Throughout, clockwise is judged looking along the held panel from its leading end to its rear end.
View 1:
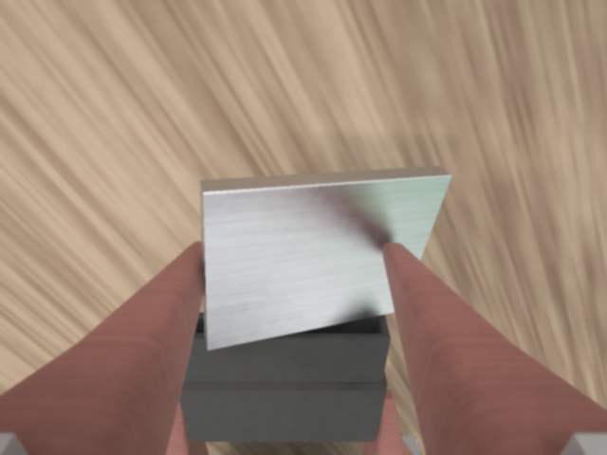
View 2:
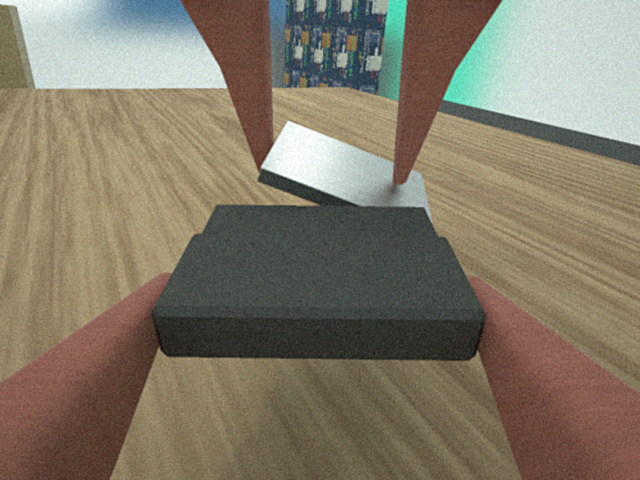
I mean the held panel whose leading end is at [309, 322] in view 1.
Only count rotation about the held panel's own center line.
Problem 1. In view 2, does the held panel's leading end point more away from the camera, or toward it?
Toward
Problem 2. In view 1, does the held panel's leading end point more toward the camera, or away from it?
Away
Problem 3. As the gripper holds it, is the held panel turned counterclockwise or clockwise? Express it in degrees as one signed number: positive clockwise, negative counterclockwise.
19
